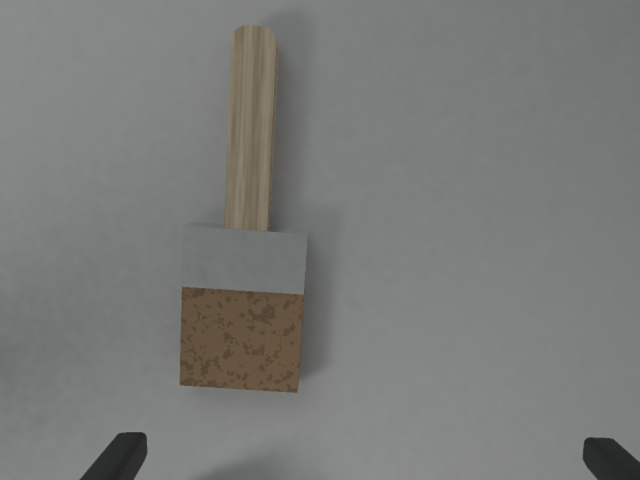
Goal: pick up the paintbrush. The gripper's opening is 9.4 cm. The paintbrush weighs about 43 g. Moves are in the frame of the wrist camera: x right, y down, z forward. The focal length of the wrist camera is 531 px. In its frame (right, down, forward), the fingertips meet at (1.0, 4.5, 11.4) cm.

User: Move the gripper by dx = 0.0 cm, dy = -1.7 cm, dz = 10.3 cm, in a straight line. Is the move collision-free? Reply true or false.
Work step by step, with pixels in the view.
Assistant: Path of the gripper's tip: (364, 447) to (344, 307)
Height above the table: 12.6 cm to 2.2 cm
Nothing is in the way.
Answer: true
